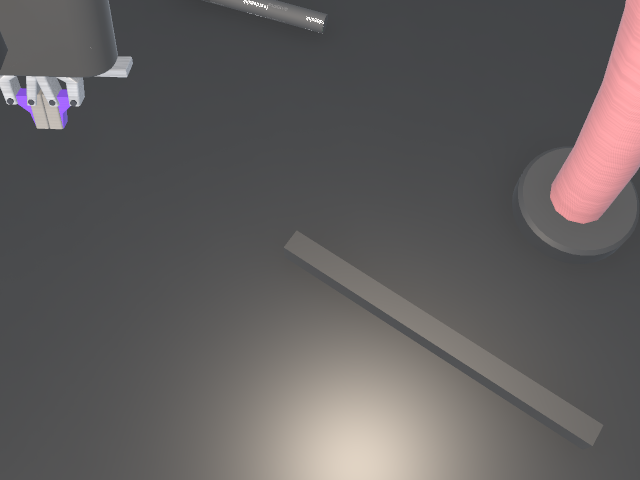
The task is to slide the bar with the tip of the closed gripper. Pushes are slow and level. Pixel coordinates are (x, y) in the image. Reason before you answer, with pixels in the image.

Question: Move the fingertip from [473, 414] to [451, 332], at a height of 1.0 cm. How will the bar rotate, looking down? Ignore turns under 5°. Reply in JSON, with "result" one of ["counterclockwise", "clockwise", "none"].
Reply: Center of mass: [434, 336]
Looking along the push, its line passes 1.2 cm right of the center of mass.
Pushing on the right turns it counterclockwise.
Answer: {"result": "counterclockwise"}
